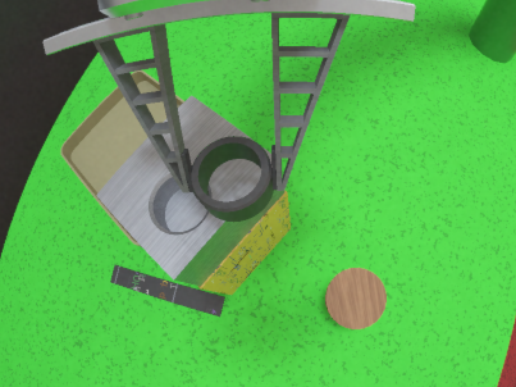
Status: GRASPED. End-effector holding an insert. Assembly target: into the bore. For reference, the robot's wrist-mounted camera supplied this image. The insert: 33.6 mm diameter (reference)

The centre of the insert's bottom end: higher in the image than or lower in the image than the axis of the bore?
lower
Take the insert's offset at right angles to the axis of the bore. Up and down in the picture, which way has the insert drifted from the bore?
Down
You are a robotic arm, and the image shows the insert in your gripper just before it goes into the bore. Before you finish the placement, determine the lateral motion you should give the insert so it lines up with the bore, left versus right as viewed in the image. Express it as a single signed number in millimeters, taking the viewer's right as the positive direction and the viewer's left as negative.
-37.8 mm
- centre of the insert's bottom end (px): (236, 185)
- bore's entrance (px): (179, 201)
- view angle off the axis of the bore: 28°
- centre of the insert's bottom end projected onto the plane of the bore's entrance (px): (246, 205)
